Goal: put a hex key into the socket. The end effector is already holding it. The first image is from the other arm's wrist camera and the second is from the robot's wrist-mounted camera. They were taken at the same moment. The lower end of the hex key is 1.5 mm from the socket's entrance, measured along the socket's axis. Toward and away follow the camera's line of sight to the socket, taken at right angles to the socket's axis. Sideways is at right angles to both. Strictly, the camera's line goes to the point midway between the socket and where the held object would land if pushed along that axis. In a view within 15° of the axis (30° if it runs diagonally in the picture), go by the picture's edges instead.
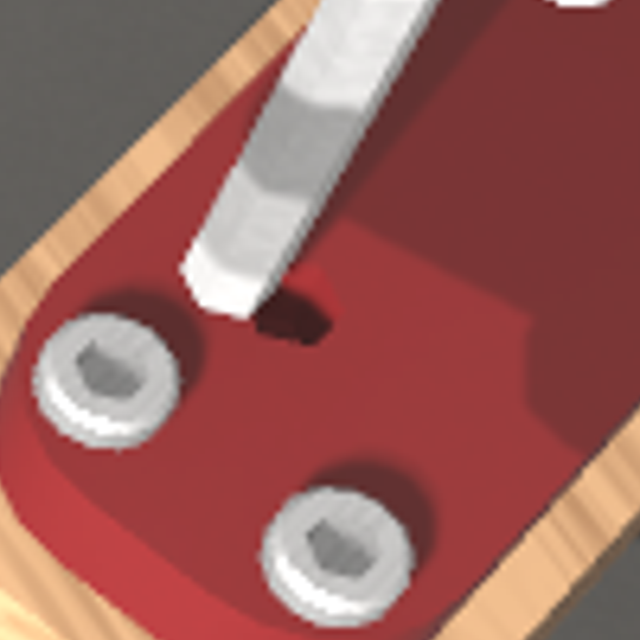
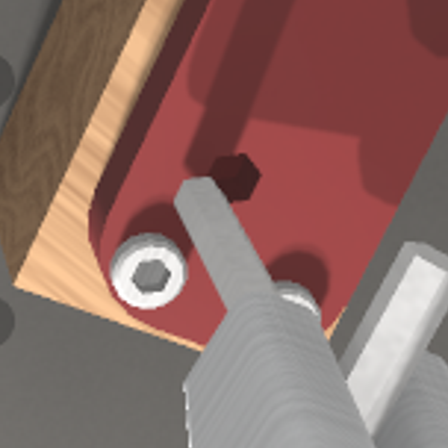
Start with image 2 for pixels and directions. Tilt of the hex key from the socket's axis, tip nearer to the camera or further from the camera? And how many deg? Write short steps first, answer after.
Tip at (197, 197)
10 mm back along its center line: (222, 242)
If it were straight, that would be at (222, 242)
The difference has a component of 0.0 px further from the camera
At about 10.44 px/mm, that's 0.0 / 10.44 = 0.0 mm
Its back end leans asin(0.0 / 10) = 0° that way
Answer: 0°
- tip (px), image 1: (226, 281)
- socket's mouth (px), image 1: (291, 301)
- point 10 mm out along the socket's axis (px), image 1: (349, 199)
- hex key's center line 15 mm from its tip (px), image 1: (312, 123)
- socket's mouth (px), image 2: (232, 178)
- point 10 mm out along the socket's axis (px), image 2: (258, 223)
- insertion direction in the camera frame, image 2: [-0.05, -0.34, 0.94]
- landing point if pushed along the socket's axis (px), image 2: (194, 191)
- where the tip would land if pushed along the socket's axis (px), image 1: (218, 295)
